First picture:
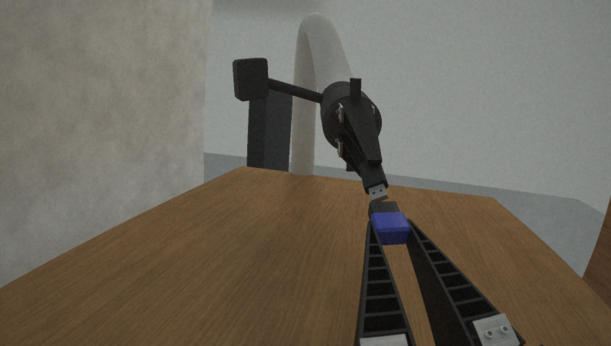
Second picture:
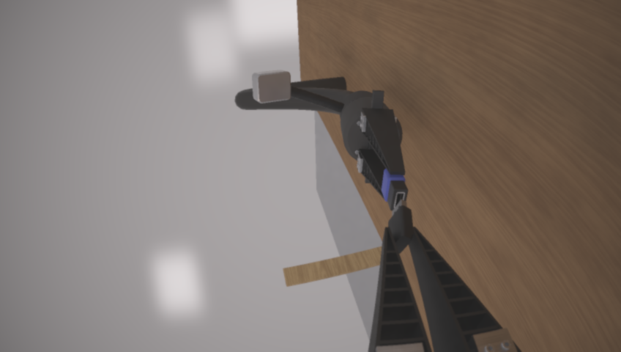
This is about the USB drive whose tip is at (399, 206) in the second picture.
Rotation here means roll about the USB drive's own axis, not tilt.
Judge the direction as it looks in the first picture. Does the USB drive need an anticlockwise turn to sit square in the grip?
No
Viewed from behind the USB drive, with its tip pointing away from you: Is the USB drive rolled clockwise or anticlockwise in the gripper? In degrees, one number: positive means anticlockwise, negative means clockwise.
-24
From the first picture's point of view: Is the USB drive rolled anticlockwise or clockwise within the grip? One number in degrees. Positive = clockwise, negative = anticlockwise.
-24
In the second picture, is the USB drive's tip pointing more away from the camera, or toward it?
Away
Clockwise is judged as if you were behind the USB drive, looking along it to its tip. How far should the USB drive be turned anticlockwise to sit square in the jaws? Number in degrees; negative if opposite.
24
